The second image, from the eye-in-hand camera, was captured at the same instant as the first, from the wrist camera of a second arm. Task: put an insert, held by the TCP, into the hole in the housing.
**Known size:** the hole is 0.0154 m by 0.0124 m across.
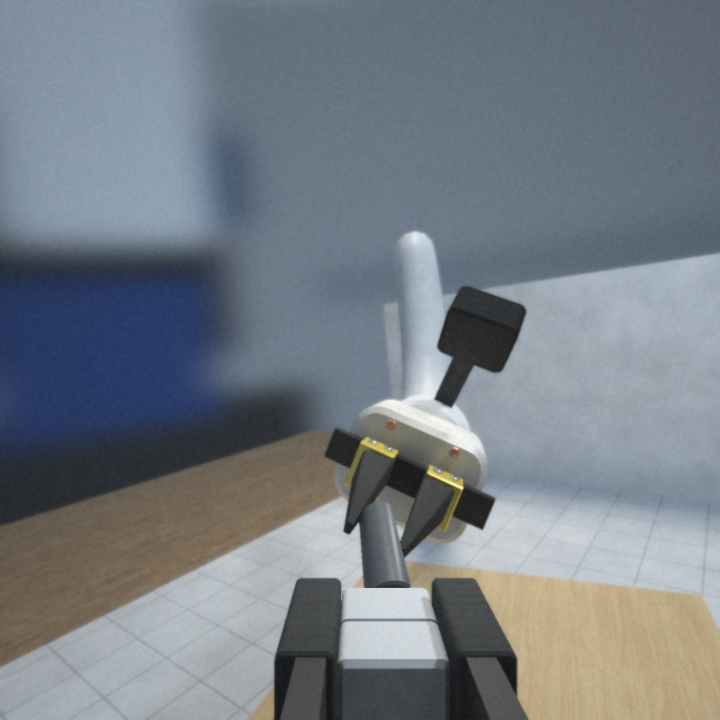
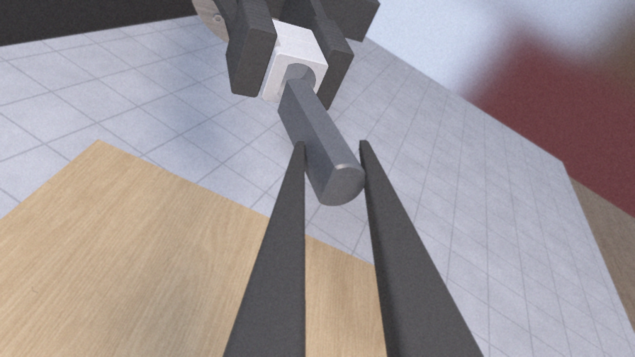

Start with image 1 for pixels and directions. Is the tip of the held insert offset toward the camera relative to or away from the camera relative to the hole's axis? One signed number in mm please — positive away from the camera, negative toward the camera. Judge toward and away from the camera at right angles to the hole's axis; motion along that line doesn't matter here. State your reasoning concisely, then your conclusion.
Image 1: tip at (394, 608), hole at (385, 630)
Image 2: tip at (292, 96), hole at (294, 82)
Let g be the gap along the axis, d the offset away from image 1's camera, and s the offset to the right in image 1
s ≈ 2.7 mm
In image 1 it looks 4.4 mm out along the axis: 0.51 g - 0.86 d + 0.02 s = 4.4
In image 2 it looks 4.1 mm out along the axis: 0.57 g + 0.6 d - 0.56 s = 4.1
Solving: g = 9.3 mm, d = 0.5 mm
Final answer: 0.5
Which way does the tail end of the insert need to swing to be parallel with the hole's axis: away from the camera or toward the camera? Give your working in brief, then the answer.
Tip at (394, 608)
30 mm back along its center line: (383, 545)
If it were straight, that would be at (386, 556)
The difference has a component of 11.8 px toward the camera
At about 3.22 px/mm, that's 11.8 / 3.22 = 3.7 mm
Its tail end leans asin(3.7 / 30) = 7° that way, so its tip points away from the camera
Final answer: Away
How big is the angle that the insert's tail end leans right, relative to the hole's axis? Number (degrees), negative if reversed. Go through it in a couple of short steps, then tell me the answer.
Tip at (394, 608)
30 mm back along its center line: (383, 545)
If it were straight, that would be at (386, 556)
The difference has a component of 2.0 px left
At about 3.22 px/mm, that's 2.0 / 3.22 = 0.6 mm
Its tail end leans asin(0.6 / 30) = 1° that way, so its tip points right
Final answer: -1
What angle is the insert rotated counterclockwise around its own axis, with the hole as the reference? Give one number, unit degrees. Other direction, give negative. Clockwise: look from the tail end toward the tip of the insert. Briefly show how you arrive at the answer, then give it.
Across its tip, its midline runs from (374, 608) to (413, 608)
Matched to the hole, that would run from (374, 609) to (413, 608)
So it's rolled about 1° counterclockwise
Final answer: 1
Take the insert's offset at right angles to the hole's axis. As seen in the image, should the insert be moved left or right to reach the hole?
Left
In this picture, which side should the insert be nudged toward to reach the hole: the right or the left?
It should be nudged toward the left.
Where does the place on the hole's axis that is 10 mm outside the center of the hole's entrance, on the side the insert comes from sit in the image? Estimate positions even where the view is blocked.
(382, 606)
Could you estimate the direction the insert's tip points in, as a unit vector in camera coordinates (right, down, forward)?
[0.03, 0.12, -0.99]
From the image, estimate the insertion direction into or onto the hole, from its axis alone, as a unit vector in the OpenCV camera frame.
[0.00, 0.00, -1.00]
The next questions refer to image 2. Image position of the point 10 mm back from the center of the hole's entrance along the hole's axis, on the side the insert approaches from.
(300, 99)
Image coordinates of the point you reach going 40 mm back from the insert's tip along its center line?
(332, 170)
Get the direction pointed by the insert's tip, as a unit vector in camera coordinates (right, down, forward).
[-0.31, -0.63, 0.71]
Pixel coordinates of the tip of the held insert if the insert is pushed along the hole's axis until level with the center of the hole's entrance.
(287, 81)
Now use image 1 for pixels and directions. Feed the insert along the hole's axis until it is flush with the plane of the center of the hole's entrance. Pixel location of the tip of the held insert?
(397, 631)
